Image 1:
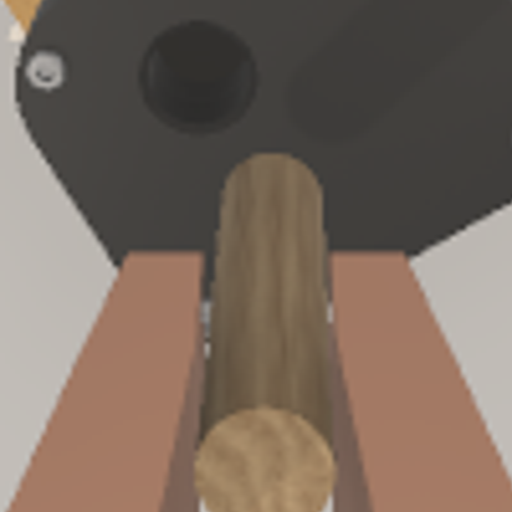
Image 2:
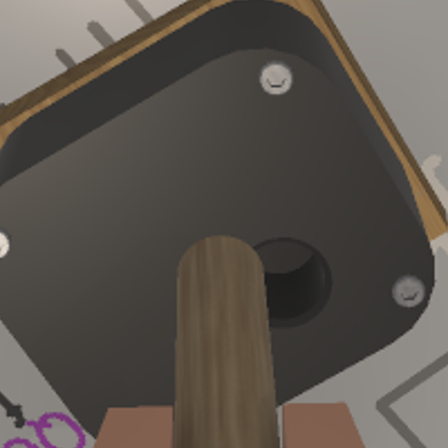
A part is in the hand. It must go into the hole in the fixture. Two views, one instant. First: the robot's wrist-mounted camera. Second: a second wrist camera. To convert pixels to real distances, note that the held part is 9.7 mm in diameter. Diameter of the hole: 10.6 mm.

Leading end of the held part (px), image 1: (272, 201)
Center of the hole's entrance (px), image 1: (198, 78)
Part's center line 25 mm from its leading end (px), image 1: (269, 297)
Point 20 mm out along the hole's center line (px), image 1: (191, 141)
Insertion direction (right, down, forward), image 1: [0.00, -0.22, 0.98]
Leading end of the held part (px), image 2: (220, 275)
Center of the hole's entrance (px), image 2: (282, 283)
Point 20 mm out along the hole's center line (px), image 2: (289, 353)
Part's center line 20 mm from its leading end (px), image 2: (223, 357)
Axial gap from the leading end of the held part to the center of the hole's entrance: 15.3 mm
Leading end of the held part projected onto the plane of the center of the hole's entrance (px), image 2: (220, 226)
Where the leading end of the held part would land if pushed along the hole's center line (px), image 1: (271, 149)
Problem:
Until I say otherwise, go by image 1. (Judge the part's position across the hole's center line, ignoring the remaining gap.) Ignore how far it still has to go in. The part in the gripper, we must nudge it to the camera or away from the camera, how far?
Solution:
To the camera, 7.4 mm.
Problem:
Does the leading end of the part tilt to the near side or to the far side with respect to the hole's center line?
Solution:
Far side
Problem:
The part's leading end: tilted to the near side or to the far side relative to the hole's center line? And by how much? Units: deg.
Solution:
2 degrees to the far side
